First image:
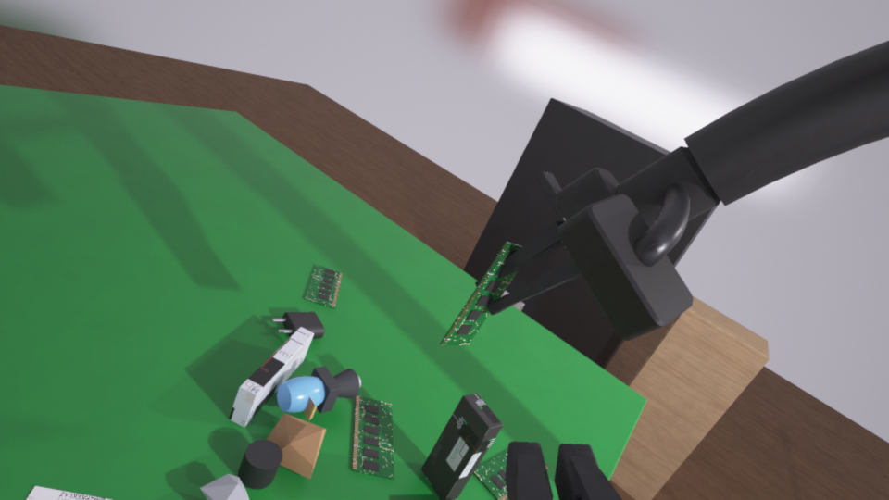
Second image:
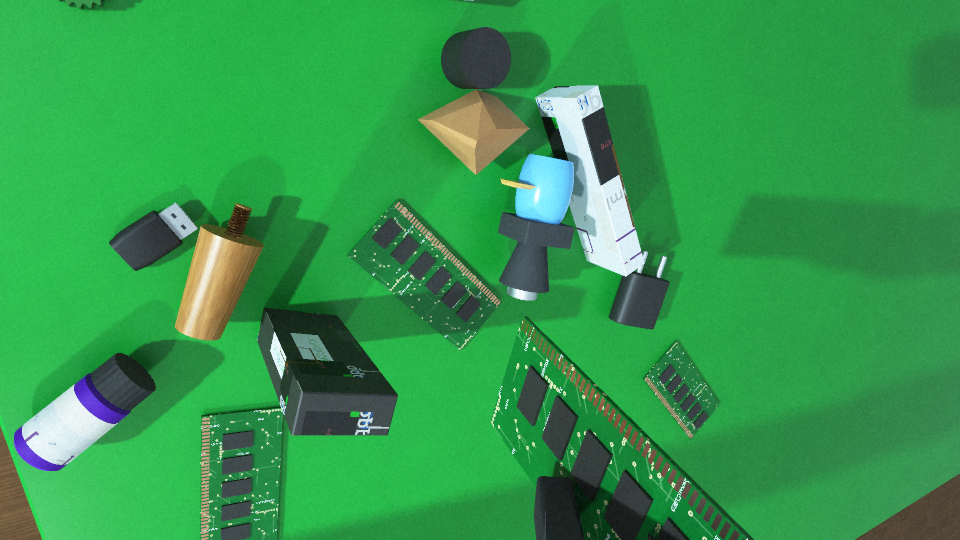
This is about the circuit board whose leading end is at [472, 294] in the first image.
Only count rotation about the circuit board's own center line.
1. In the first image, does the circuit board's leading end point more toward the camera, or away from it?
Toward

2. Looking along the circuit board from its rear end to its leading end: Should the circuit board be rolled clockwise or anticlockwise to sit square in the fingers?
Anticlockwise
